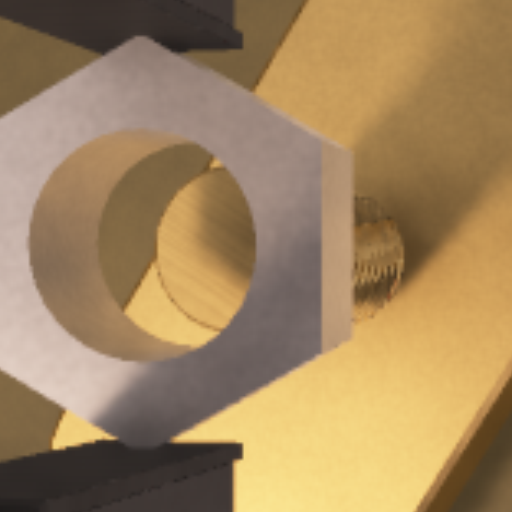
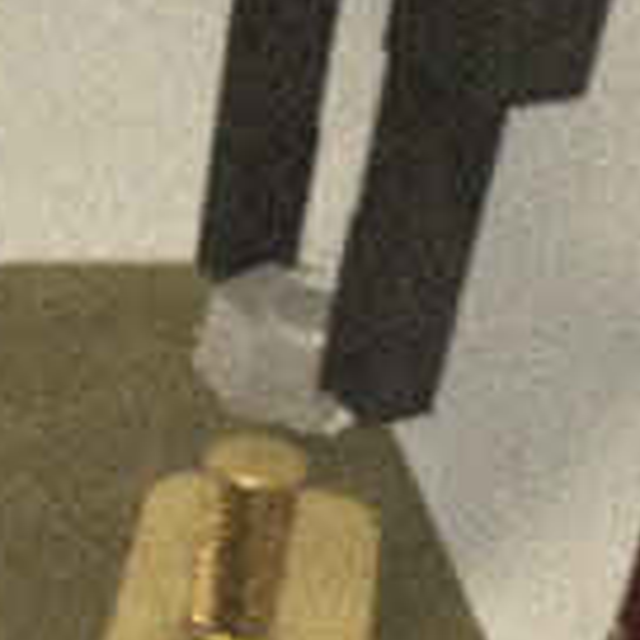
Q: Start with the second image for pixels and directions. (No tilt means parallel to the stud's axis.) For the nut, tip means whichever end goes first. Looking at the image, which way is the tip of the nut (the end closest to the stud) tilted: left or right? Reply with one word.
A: left

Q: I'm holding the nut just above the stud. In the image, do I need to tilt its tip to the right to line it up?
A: Yes

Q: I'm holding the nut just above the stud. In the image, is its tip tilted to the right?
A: No

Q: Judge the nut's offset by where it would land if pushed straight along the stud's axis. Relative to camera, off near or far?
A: Far

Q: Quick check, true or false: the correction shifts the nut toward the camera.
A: True

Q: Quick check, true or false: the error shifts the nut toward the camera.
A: False

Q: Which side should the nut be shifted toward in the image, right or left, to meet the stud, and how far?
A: Left, 2.1 mm
